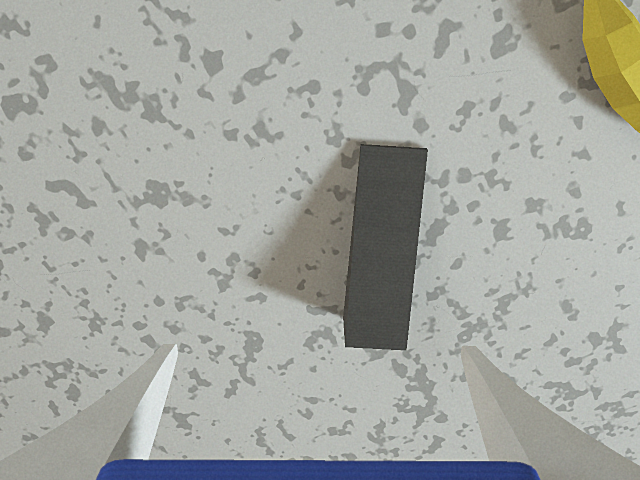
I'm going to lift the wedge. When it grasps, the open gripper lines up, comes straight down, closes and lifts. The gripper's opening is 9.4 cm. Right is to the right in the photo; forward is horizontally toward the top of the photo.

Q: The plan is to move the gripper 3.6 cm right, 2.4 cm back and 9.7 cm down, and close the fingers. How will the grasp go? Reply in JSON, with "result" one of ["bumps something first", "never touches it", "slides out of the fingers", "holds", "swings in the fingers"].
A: {"result": "holds"}
